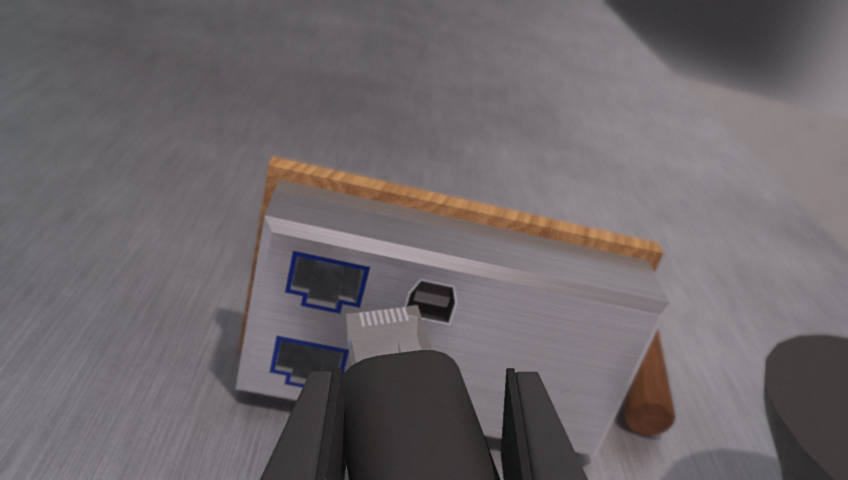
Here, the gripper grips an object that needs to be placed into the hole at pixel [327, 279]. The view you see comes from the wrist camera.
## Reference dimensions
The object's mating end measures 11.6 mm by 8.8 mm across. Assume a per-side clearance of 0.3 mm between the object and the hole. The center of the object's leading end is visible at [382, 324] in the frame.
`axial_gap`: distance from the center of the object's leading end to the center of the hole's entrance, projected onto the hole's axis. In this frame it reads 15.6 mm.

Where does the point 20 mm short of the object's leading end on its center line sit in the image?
[404, 410]

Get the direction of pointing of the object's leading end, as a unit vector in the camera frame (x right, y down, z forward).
[-0.20, -0.52, 0.83]

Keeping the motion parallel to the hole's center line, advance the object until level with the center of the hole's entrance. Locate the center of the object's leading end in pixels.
[385, 274]

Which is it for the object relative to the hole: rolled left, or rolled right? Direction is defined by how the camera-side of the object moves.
Left

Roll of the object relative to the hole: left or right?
Left

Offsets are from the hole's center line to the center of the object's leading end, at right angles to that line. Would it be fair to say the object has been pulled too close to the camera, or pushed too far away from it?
pulled

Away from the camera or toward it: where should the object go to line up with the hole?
Away from it

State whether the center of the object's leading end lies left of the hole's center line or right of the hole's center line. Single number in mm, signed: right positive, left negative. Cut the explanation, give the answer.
10.4

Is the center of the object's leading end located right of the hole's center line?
Yes

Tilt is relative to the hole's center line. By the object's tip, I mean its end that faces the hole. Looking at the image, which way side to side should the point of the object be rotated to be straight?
Right

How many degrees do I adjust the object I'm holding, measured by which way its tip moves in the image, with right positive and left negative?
12°
